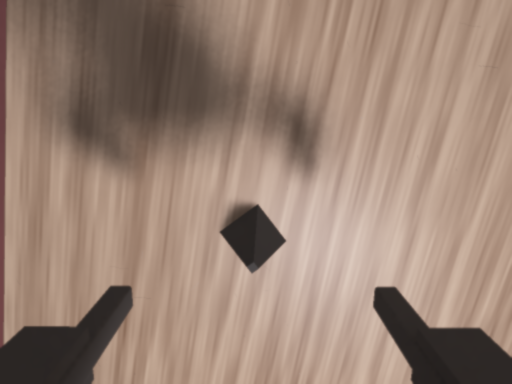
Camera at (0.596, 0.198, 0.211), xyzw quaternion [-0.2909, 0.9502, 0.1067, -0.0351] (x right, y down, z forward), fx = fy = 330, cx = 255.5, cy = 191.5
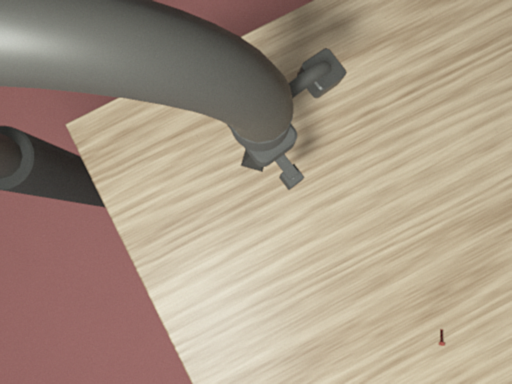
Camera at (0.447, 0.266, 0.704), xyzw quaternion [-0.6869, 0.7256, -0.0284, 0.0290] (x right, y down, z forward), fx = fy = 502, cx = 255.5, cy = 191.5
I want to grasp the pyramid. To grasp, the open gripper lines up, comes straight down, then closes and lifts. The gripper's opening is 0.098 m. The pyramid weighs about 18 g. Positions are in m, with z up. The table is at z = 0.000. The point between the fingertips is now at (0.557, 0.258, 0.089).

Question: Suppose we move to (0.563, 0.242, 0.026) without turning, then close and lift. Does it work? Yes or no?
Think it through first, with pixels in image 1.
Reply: Open fingertips: (175, 213) and (342, 214)
Their height above the table: 0.026 m
Way in: clear.
Between the pads: nothing. They close 0.007 m to the side of it.
Answer: No

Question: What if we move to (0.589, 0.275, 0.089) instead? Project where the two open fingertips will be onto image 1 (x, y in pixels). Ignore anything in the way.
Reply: (41, 286) and (283, 287)

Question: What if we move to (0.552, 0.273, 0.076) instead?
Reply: (135, 309) and (350, 310)

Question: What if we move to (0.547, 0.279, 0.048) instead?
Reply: (156, 292) and (335, 293)
